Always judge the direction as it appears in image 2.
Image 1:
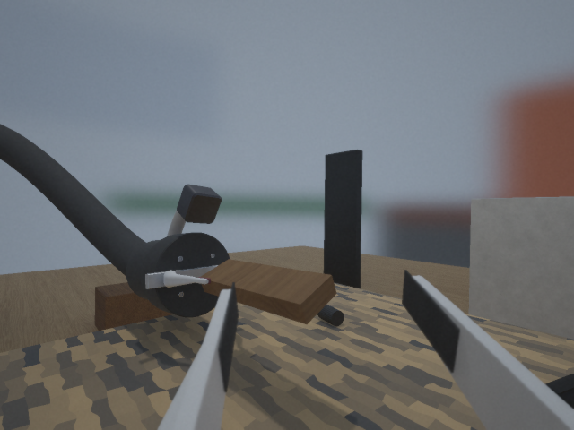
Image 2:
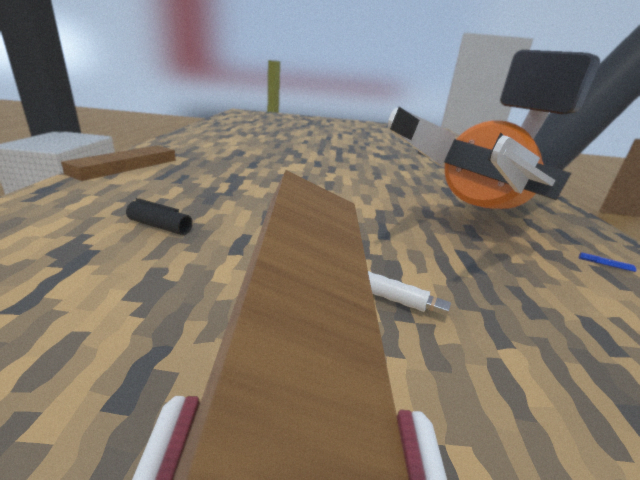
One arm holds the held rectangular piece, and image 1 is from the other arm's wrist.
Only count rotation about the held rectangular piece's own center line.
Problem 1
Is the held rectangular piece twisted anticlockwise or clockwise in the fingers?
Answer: clockwise
